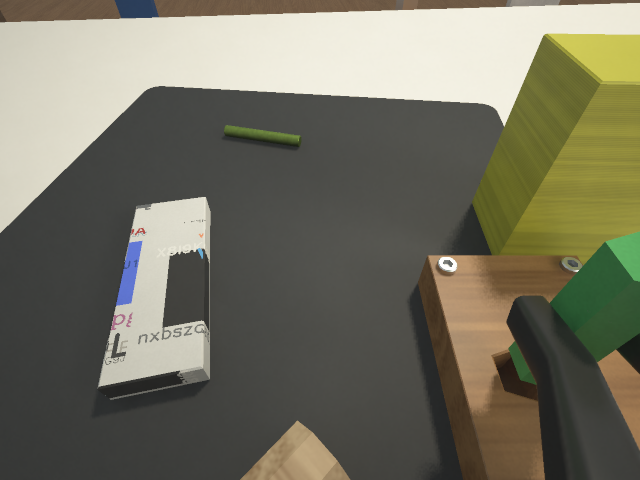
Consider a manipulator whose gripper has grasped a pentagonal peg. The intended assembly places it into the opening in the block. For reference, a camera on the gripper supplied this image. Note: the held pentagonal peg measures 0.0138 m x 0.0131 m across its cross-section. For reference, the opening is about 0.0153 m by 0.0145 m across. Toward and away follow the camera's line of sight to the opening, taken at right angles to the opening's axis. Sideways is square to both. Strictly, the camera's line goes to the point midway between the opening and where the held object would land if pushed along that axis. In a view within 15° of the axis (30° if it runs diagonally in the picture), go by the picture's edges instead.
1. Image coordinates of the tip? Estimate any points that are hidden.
(536, 363)
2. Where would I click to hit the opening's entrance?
(522, 372)
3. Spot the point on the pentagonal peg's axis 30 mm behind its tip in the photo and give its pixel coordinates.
(605, 302)
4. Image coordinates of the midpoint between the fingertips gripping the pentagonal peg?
(568, 311)
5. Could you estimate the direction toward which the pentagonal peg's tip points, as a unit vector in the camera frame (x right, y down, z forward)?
[0.00, 0.67, 0.74]
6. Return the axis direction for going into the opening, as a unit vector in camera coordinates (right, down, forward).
[0.00, 0.67, 0.74]
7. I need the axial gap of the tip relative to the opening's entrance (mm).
8 mm
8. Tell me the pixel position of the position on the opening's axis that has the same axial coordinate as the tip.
(535, 361)
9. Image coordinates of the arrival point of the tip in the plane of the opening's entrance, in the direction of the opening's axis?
(523, 375)
